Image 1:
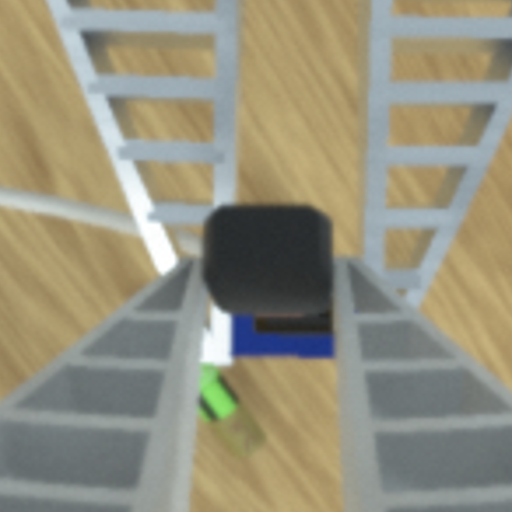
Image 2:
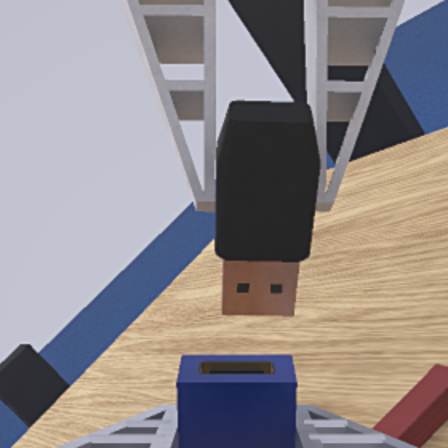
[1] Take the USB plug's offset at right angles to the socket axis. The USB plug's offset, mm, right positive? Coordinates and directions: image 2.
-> 3 mm

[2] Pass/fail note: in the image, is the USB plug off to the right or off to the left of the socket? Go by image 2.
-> Off to the right

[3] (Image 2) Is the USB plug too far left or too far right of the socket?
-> right

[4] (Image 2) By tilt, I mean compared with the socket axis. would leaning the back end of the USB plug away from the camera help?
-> yes

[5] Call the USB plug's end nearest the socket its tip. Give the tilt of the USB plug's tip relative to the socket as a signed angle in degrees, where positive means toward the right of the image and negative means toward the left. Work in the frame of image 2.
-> -2.3°

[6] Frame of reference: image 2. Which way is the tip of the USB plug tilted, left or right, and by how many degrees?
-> Left, 2.3 degrees

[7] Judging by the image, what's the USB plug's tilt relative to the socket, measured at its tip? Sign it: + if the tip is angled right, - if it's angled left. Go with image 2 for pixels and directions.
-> -2.3°

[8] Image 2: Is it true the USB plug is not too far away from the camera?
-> Yes
